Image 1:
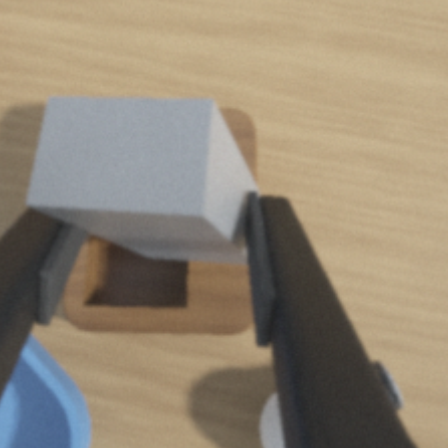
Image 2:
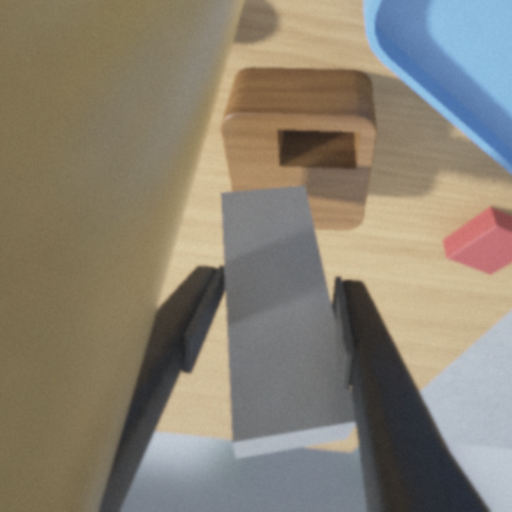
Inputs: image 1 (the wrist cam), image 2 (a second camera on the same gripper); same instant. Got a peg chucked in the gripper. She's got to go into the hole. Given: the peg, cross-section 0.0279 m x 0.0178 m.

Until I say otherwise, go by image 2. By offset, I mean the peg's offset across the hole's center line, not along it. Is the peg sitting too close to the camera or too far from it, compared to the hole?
Too far
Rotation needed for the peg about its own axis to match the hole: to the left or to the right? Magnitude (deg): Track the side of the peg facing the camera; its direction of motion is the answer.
Left, 3.9°
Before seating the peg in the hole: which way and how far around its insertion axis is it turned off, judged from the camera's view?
clockwise 3.9°
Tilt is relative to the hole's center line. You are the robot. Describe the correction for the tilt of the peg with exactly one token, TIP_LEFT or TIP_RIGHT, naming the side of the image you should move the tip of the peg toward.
TIP_RIGHT
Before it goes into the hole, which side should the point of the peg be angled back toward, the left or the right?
It should be angled back toward the right.
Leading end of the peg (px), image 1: [204, 225]
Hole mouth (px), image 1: [137, 271]
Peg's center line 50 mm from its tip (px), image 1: [154, 181]
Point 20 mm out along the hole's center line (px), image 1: [131, 265]
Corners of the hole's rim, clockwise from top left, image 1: [89, 235], [189, 237], [187, 308], [82, 306]
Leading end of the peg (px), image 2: [263, 205]
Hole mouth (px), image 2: [318, 150]
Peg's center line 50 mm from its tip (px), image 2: [282, 353]
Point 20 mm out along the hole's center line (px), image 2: [316, 193]
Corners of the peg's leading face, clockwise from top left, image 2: [220, 192], [305, 185], [301, 217], [224, 224]
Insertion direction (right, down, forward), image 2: [0.06, -0.72, 0.70]
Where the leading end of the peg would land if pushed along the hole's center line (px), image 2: [268, 168]
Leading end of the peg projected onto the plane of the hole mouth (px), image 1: [203, 233]
